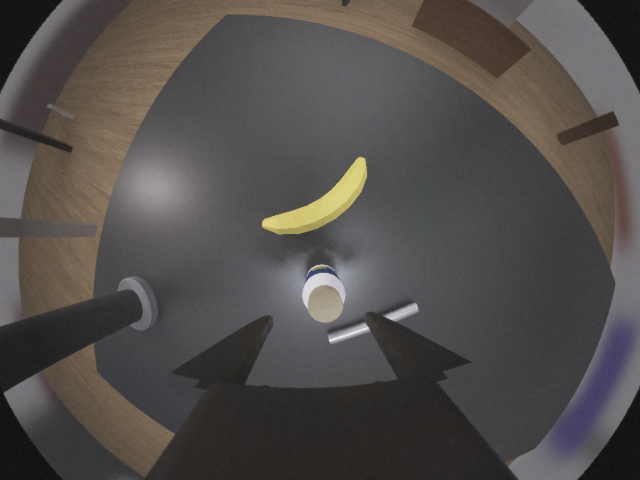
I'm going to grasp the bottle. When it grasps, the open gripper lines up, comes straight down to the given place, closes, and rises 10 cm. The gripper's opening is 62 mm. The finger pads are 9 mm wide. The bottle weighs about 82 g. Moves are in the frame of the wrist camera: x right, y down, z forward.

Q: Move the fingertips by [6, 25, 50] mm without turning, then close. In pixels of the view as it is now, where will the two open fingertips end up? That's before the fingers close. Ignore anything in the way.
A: [291, 326] and [358, 324]

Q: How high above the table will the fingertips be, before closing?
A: 85 mm

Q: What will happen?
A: The fingers miss it, and close on air.
